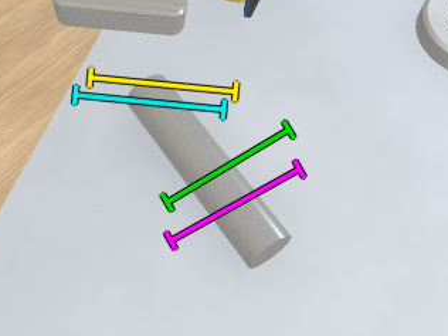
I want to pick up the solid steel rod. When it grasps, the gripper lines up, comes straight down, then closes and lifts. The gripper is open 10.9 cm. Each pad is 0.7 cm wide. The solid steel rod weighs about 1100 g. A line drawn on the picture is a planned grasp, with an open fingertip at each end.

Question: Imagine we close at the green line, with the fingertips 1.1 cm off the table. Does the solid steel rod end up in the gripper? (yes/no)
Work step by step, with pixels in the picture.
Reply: Open fingertips: (167, 202) and (288, 129)
Way in: clear.
The fingers overlap it by 2.4 cm from their tips.
Width at the pads: 3.4 cm
Once gripped, the pads press on it head-on.
Weight: about 1100 g
Center of mass: (203, 166), 0.7 cm horizontally from the middle of where it's gripped
The pads can hold that.
Answer: yes
